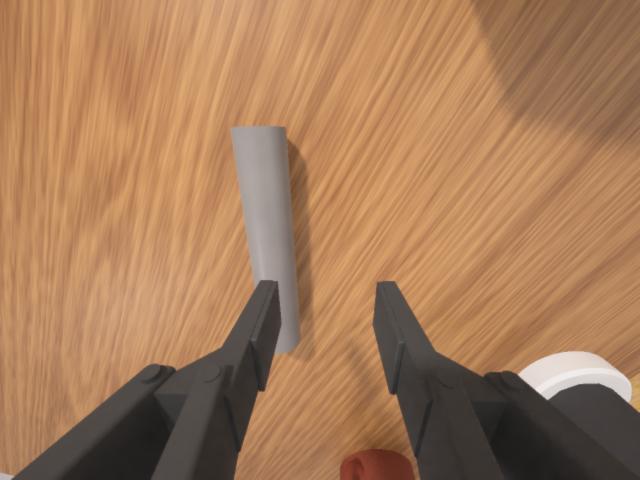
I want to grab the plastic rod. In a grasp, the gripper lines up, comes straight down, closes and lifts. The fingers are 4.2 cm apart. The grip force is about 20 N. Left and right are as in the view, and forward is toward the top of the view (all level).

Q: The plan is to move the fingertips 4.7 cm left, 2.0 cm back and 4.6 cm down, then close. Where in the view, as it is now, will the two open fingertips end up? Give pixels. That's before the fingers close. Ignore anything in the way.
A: (223, 282) and (286, 282)

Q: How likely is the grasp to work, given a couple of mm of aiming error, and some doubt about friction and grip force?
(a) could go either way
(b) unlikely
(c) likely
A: b

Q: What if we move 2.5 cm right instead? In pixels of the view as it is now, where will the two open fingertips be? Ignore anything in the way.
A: (334, 303) and (430, 304)

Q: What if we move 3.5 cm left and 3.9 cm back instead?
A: (217, 362) and (299, 364)

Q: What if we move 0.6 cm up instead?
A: (277, 311) and (376, 312)

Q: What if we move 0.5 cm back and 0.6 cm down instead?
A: (283, 303) and (371, 304)

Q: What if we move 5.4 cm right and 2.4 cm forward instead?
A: (409, 256) and (516, 257)

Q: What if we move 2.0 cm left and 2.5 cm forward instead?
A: (227, 250) and (329, 251)

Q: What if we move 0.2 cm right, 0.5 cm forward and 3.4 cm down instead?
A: (294, 258) and (368, 259)

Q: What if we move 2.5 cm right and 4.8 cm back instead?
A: (333, 378) and (414, 380)
